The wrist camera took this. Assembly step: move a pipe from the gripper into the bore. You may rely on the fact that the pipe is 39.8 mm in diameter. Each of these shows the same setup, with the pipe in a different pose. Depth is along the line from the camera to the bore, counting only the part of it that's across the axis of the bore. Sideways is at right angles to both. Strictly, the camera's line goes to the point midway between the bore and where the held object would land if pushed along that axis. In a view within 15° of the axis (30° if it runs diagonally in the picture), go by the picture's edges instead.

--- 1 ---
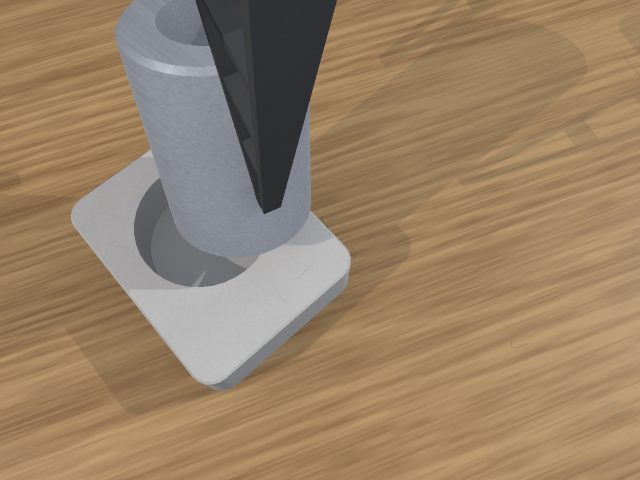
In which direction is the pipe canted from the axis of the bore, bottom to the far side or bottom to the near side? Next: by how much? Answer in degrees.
near side, 17 degrees

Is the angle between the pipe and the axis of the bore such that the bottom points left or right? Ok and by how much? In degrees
left, 7 degrees
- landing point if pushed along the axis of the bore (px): (246, 214)
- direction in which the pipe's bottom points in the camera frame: [0.00, 0.63, 0.77]

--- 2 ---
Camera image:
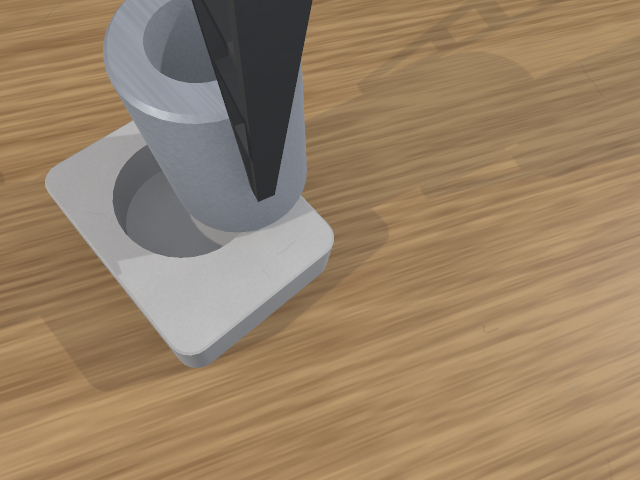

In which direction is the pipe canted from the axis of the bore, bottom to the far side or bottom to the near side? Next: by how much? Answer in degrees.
far side, 2 degrees

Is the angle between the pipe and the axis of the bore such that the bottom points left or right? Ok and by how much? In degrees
right, 7 degrees
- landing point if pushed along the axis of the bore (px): (240, 176)
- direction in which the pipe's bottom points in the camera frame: [0.00, 0.36, 0.93]

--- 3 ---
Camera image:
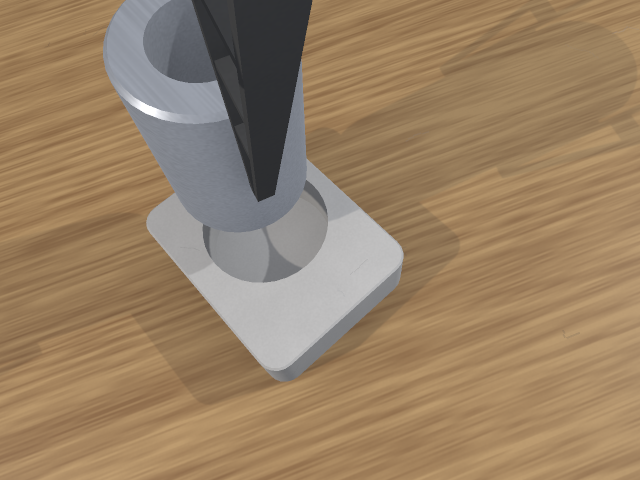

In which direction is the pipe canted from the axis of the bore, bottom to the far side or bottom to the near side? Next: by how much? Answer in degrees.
far side, 5 degrees

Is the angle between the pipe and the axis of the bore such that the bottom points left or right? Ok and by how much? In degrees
left, 3 degrees
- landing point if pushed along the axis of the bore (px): (254, 203)
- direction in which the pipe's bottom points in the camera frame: [0.00, 0.36, 0.93]

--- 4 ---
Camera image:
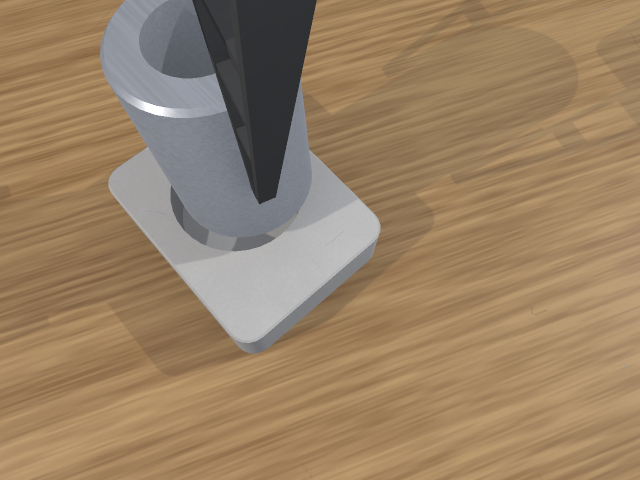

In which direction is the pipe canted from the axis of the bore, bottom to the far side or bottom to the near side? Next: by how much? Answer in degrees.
near side, 3 degrees

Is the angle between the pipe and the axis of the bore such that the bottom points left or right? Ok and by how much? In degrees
right, 3 degrees
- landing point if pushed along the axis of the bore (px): (248, 189)
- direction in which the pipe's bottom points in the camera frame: [0.05, 0.40, 0.91]

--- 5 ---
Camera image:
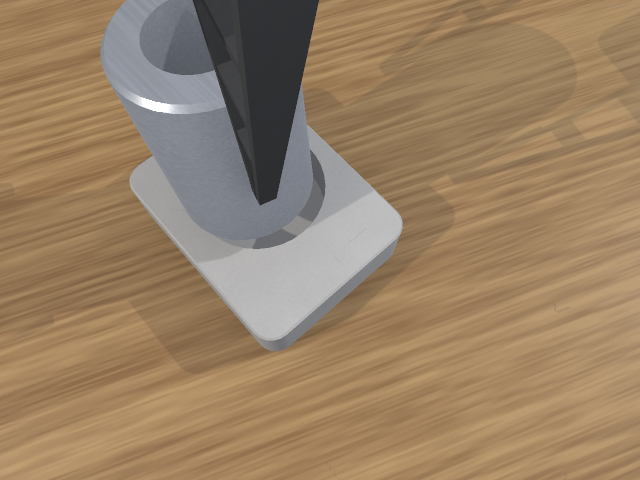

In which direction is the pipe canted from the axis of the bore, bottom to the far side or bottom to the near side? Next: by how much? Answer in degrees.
near side, 5 degrees

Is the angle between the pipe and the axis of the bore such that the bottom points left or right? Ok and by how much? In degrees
right, 2 degrees
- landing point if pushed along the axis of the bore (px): (249, 190)
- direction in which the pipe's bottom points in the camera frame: [0.05, 0.43, 0.90]

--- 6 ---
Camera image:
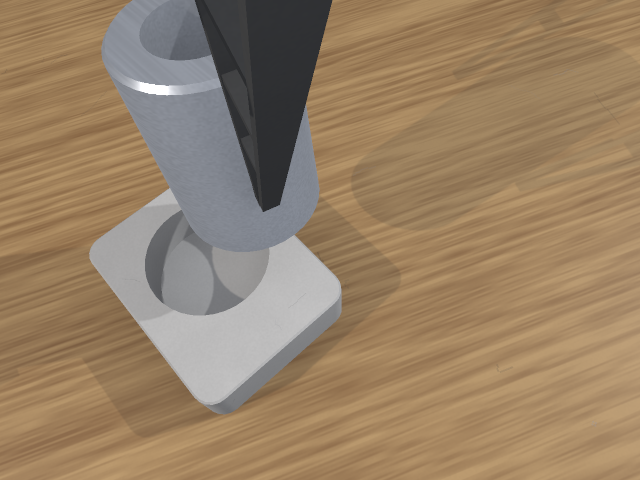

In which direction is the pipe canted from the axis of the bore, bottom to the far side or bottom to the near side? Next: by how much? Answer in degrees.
near side, 7 degrees

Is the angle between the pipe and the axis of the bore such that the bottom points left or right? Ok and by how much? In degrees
0 degrees
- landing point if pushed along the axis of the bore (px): (264, 235)
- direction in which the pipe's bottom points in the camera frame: [0.10, 0.55, 0.83]

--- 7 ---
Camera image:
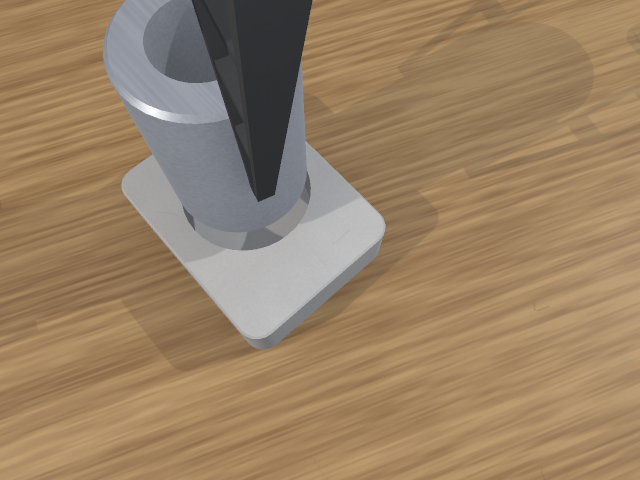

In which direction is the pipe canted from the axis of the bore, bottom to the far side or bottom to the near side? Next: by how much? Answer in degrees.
0 degrees

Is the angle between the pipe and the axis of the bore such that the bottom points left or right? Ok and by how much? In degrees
0 degrees
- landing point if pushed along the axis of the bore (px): (246, 189)
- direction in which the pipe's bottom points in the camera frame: [0.00, 0.36, 0.93]

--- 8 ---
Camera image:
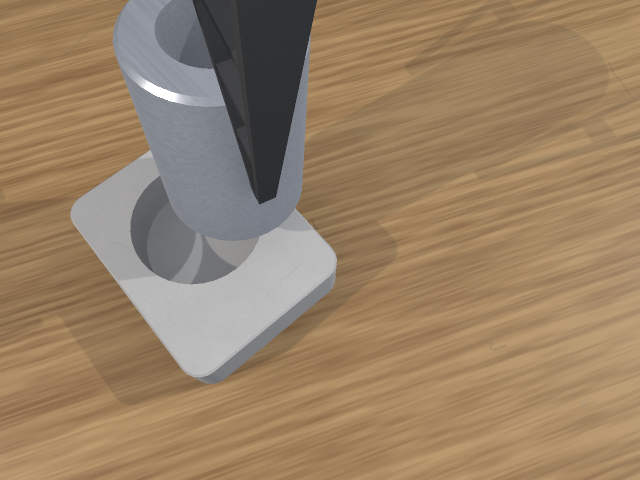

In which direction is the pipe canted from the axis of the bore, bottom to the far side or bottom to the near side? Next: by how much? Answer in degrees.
near side, 4 degrees

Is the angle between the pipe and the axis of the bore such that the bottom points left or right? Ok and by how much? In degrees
left, 6 degrees
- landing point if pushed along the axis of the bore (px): (241, 200)
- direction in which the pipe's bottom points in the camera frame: [-0.06, 0.46, 0.89]
